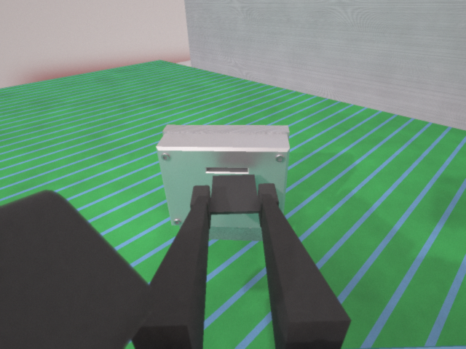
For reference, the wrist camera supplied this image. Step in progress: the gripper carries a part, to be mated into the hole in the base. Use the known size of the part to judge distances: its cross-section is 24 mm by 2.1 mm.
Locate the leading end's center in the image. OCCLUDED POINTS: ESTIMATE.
[233, 176]
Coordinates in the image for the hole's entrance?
[226, 170]
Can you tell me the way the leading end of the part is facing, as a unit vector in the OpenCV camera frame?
[-0.02, -0.55, 0.84]
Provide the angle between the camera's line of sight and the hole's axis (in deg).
33 deg
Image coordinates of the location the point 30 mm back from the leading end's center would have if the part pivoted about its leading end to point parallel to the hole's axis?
[229, 209]
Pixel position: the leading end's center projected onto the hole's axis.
[225, 175]
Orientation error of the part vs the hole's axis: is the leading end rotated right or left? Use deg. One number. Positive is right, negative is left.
-5
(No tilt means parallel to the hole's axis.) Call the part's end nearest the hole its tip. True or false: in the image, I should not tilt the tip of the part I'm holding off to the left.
True
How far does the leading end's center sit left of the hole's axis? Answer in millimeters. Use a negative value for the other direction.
-4.4
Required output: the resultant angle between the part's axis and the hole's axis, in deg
5 deg
